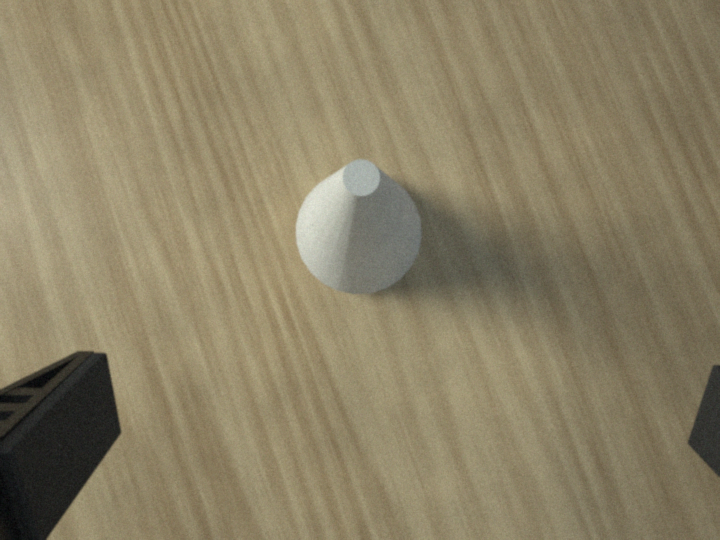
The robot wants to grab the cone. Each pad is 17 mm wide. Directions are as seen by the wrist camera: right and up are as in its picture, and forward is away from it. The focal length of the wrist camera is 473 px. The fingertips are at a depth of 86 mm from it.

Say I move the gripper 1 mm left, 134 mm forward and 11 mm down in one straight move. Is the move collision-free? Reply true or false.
false
